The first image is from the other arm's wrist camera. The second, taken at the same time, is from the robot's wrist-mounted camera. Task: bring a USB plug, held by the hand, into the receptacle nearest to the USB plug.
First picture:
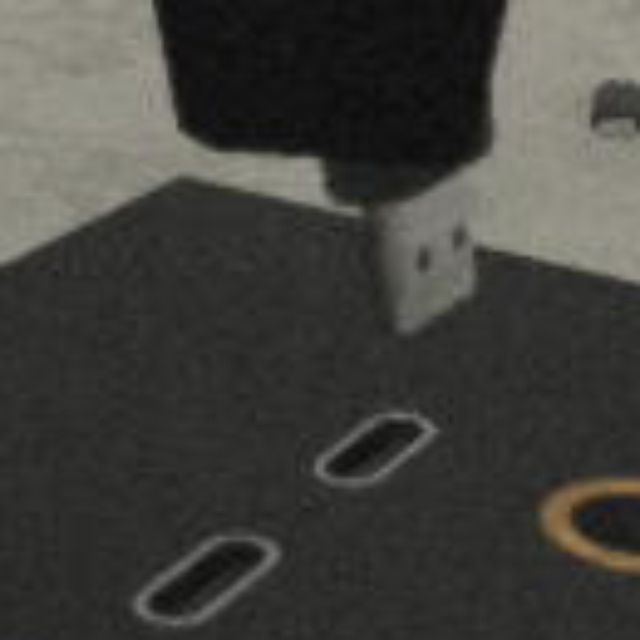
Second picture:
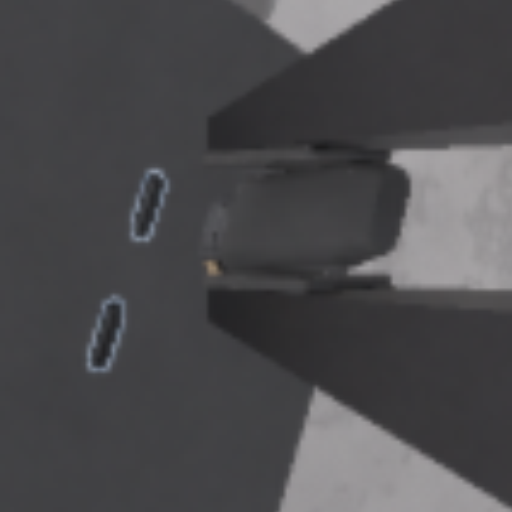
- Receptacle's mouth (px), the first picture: [375, 449]
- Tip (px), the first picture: [425, 312]
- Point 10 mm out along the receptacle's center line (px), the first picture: [386, 274]
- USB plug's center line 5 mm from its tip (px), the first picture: [416, 214]
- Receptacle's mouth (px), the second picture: [148, 205]
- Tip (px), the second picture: [212, 229]
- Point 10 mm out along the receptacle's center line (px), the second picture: [201, 204]
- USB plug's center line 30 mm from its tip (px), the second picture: [374, 211]
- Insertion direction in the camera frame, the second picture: [-0.59, 0.01, 0.81]
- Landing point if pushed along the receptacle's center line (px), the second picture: [162, 228]
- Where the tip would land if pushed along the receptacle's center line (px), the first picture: [413, 476]
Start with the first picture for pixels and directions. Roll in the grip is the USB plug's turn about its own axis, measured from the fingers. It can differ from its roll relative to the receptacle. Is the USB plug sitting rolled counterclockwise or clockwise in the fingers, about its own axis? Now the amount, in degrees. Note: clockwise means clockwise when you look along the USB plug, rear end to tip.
Clockwise, 23 degrees
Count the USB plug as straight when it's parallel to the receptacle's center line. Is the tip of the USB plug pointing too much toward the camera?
Yes
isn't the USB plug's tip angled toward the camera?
yes
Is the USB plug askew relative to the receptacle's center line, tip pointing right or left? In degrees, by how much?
Right, 10 degrees
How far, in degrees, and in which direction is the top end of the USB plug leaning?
10° to the left
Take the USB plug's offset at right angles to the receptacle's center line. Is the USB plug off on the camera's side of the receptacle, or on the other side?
the camera's side
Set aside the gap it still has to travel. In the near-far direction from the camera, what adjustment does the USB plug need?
Move it farther from the camera.
